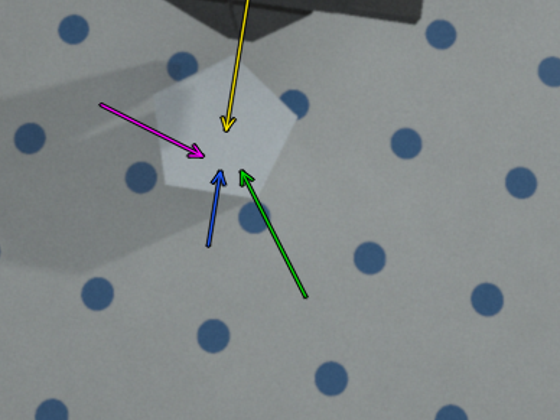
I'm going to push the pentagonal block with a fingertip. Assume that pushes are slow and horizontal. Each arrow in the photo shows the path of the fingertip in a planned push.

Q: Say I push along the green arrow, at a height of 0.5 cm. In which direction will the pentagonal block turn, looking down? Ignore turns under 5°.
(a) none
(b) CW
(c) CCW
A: a
